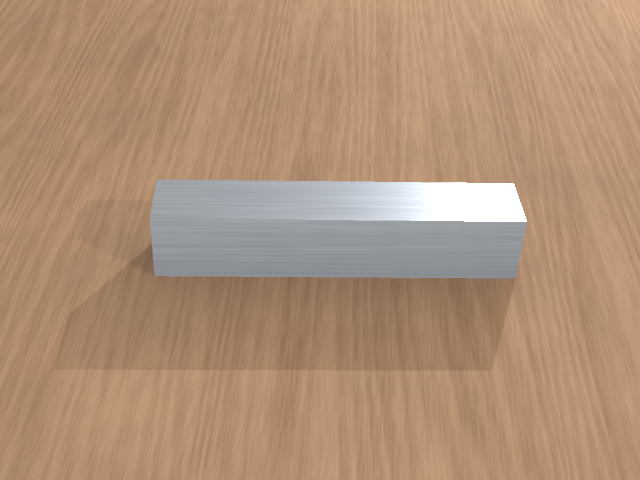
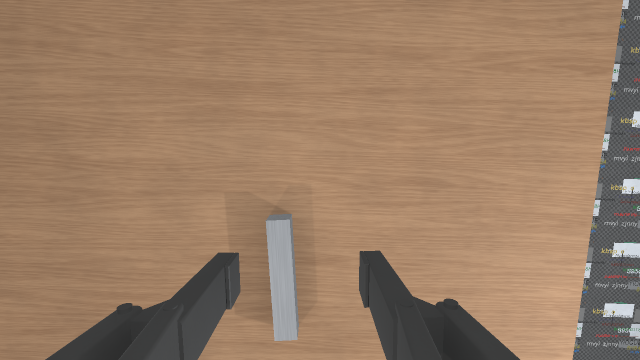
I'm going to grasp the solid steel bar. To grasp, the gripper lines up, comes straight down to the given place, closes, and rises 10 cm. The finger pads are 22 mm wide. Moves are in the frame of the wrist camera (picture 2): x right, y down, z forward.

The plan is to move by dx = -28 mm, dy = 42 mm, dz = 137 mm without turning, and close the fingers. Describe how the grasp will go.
It's held firmly, and lifts cleanly.

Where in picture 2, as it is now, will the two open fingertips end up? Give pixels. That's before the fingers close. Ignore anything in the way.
(249, 270) and (312, 269)

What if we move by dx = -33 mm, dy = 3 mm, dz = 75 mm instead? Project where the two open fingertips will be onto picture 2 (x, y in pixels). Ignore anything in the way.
(224, 246) and (305, 245)

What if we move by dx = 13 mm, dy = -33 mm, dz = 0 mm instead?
(264, 211) and (383, 210)

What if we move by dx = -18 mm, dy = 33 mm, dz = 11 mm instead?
(213, 324) and (325, 323)

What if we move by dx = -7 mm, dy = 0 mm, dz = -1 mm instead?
(227, 272) and (347, 271)
